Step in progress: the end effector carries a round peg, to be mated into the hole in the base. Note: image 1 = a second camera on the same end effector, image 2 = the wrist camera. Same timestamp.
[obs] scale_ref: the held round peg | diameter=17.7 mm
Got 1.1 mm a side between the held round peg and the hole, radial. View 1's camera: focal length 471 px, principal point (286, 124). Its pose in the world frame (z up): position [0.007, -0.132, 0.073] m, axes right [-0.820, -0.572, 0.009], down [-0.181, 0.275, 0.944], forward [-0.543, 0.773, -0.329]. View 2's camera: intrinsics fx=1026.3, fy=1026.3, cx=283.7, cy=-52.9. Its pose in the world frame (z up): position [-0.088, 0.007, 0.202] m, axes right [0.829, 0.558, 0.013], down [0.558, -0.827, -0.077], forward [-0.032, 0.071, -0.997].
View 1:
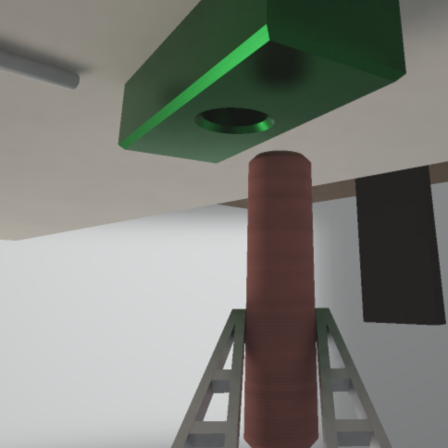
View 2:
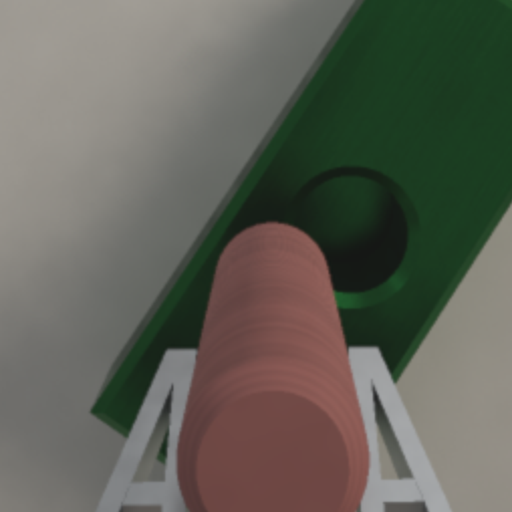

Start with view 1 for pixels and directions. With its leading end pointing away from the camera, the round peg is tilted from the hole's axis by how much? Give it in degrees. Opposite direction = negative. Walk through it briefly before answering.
If it were straight, the round peg would be seen about 75° from end-on
It's seen about 75° from end-on
Its tail end leans 75 - 75 = 0°
Answer: 0
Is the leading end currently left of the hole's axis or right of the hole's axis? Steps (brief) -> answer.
Leading end at (279, 156), hole at (234, 121)
Gap along the axis ≈ 11.9 mm
Pushed straight in, it lands at (279, 117)
Its miss has a component of 45.0 px right
Scale that way ≈ 3.4 px/mm
Offset = 45.0 / 3.4 = 13.2 mm
Answer: Right
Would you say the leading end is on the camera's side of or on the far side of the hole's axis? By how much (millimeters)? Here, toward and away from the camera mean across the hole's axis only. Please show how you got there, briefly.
View 1: leading end at (279, 156), hole at (234, 121)
View 2: leading end at (272, 277), hole at (351, 236)
Let g be the gap along the axis, d the offset away from view 1's camera, and s the offset to the right in view 1
s ≈ 13.3 mm
In view 1 it looks 9.6 mm out along the axis: 0.94 g + 0.33 d - 0.02 s = 9.6
In view 2 it looks 1.3 mm out along the axis: 0.21 g - 0.89 d - 0.39 s = 1.3
Solving: g = 12.1 mm, d = -4.4 mm
Answer: Camera's side, 4.4 mm
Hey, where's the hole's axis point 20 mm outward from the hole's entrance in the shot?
(232, 188)
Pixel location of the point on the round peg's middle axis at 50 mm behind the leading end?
(280, 351)
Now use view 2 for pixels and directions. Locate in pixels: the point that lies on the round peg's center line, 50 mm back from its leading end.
(272, 389)
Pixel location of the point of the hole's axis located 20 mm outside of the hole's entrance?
(362, 264)
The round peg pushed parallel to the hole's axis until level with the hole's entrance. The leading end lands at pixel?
(272, 260)
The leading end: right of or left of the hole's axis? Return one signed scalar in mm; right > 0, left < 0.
-13.4
